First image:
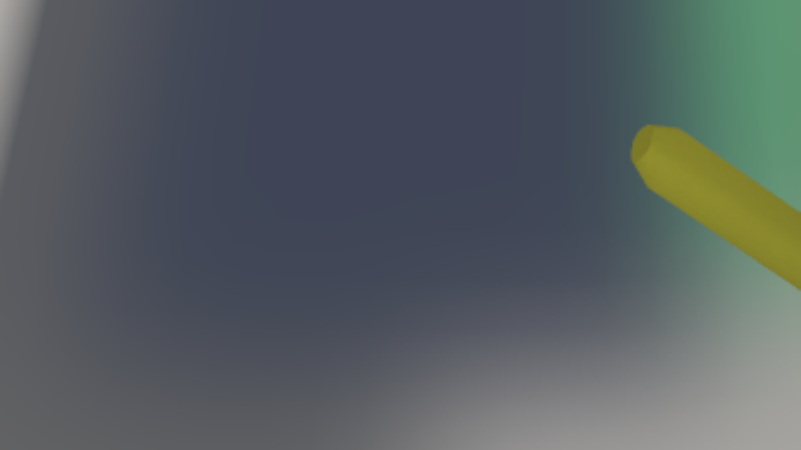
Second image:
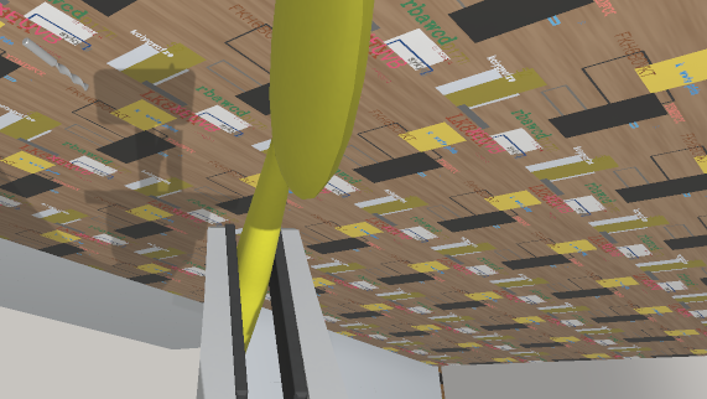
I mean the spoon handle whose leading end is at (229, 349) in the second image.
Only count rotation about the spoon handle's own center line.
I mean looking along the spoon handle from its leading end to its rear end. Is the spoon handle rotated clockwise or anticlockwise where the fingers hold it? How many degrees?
3° clockwise
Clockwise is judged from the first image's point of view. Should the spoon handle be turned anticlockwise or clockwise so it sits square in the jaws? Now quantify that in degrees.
3° anticlockwise
